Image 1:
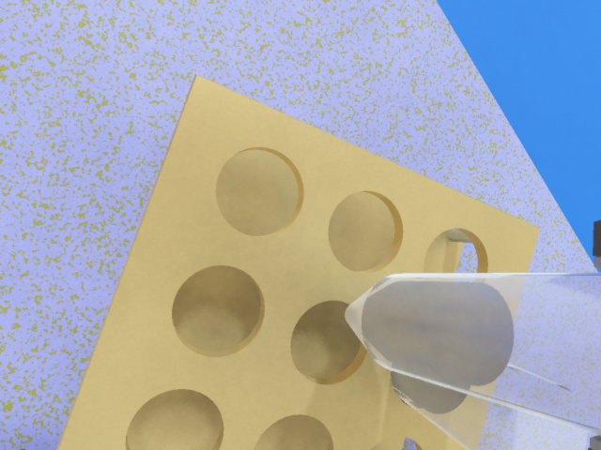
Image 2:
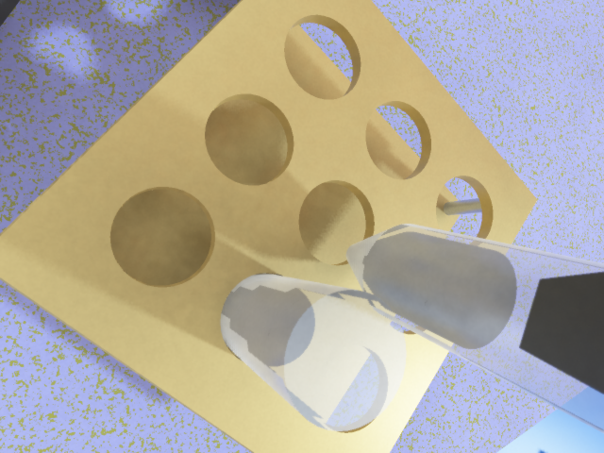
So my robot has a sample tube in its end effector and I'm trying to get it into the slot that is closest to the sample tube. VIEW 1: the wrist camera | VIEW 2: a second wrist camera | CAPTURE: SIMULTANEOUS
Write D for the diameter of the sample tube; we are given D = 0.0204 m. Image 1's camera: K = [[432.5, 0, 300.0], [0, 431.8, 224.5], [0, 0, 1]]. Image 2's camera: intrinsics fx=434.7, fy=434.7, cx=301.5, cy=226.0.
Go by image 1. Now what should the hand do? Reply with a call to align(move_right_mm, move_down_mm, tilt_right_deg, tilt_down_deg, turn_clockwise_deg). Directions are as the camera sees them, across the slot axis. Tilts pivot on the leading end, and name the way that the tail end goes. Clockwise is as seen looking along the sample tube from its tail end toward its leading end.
align(-5.8, 6.7, -9, 7, 0)
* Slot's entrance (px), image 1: (330, 342)
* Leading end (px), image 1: (353, 314)
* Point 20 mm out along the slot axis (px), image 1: (367, 370)
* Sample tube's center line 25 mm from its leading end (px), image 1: (423, 324)
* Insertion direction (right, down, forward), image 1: [-0.31, -0.02, 0.95]
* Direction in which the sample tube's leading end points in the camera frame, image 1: [-0.44, 0.10, 0.89]
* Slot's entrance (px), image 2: (338, 222)
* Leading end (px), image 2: (354, 254)
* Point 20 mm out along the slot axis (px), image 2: (384, 218)
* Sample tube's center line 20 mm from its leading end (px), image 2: (408, 273)
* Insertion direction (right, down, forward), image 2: [-0.39, 0.04, 0.92]
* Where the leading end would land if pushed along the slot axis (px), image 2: (353, 253)
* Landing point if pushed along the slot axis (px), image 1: (352, 314)
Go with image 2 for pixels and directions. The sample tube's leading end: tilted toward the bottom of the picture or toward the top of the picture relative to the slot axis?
Up
